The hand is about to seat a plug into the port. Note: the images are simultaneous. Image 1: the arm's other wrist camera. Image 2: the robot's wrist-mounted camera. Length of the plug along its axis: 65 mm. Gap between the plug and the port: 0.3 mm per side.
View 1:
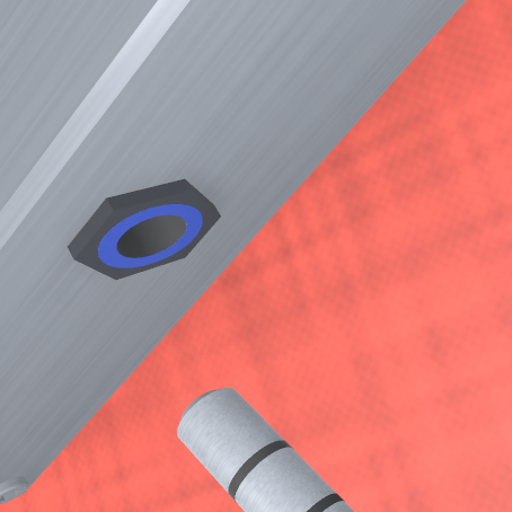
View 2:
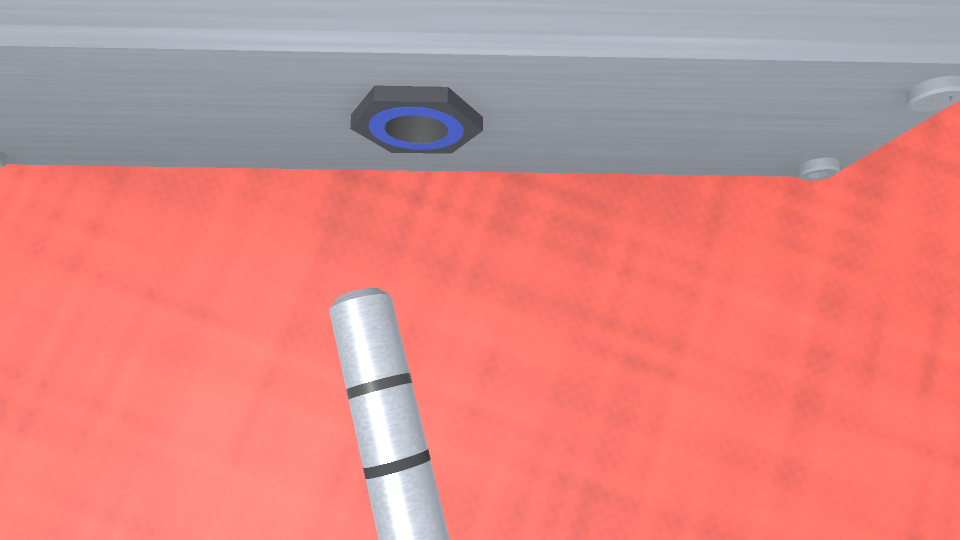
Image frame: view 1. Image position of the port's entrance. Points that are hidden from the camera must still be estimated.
[152, 236]
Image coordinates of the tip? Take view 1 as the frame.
[202, 408]
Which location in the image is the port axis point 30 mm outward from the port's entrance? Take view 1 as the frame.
[293, 479]
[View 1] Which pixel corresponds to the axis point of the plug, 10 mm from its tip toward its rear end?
[265, 475]
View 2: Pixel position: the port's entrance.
[416, 129]
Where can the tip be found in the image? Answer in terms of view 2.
[358, 294]
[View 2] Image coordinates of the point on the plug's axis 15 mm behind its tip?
[392, 442]
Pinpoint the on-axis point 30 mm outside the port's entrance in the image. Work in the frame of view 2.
[406, 414]
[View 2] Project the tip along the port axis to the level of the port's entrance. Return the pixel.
[367, 129]
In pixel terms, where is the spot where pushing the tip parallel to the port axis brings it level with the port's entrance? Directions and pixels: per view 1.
[125, 268]
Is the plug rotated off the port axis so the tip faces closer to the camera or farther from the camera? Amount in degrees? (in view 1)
11 deg farther
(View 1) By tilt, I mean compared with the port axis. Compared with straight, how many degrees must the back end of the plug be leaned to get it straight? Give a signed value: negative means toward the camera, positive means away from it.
+11°
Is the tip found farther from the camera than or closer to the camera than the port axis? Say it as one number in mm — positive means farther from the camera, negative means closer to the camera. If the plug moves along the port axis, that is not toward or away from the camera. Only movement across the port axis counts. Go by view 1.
4
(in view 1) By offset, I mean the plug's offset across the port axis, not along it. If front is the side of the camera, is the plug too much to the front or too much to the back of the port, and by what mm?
Too much to the back, 4 mm.
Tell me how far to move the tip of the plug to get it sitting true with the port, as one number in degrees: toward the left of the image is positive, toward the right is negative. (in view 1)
-11°
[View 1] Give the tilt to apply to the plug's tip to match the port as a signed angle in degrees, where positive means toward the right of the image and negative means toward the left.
+11°
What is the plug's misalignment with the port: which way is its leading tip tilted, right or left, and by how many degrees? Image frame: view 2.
Left, 15 degrees
